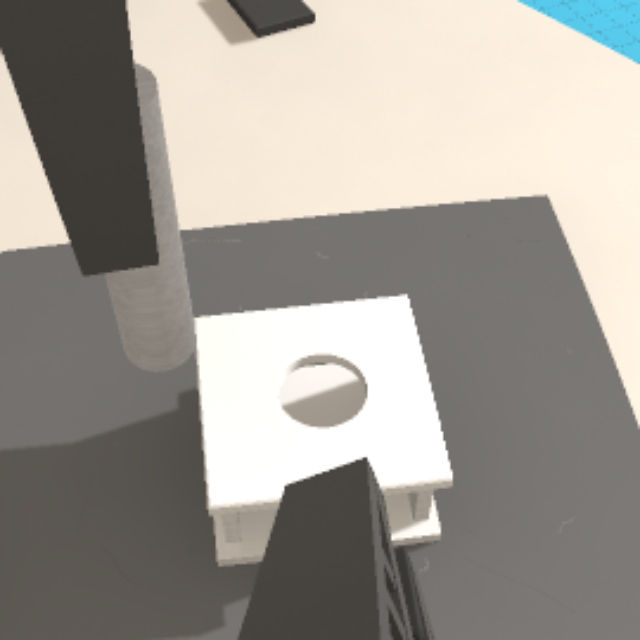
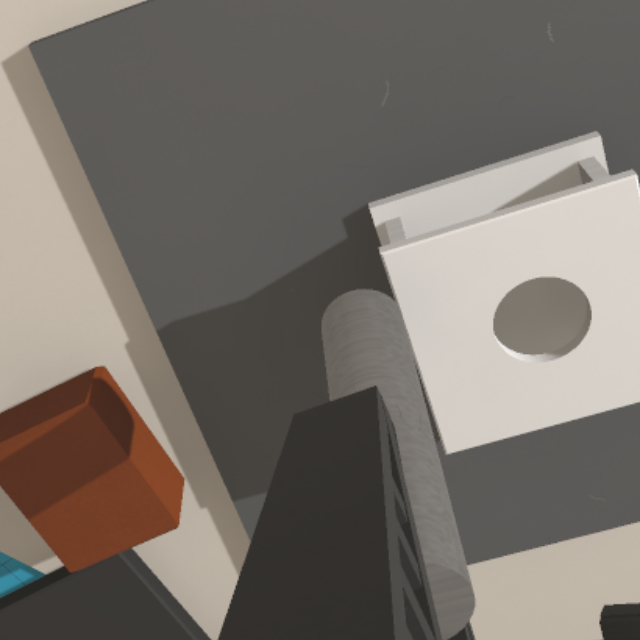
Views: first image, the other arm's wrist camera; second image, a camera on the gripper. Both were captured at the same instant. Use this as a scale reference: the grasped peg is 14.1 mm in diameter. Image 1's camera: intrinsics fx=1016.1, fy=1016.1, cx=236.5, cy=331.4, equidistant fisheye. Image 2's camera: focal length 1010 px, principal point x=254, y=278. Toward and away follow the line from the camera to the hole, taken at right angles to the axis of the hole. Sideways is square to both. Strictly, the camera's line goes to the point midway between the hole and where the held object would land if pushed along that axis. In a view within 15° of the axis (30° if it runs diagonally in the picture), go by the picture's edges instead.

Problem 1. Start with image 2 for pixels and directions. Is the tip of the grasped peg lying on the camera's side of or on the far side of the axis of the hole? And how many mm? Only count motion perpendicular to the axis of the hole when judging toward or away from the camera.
13 mm to the camera's side

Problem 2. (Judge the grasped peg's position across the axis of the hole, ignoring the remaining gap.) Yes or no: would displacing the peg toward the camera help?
No
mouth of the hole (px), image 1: x=322, y=389
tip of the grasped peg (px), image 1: x=159, y=341
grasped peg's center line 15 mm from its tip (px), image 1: x=149, y=293
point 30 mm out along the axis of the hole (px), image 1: x=322, y=283
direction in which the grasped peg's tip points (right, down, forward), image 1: [0.06, 0.59, 0.81]
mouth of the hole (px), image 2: x=542, y=320
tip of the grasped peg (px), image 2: x=362, y=324
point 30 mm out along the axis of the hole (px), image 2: x=590, y=415
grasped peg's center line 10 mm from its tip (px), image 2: x=368, y=357
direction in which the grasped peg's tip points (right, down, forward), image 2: [0.00, -0.49, 0.87]
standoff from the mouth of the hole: 5 mm
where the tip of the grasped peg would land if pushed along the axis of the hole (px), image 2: x=360, y=311
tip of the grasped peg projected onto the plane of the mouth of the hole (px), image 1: x=163, y=356
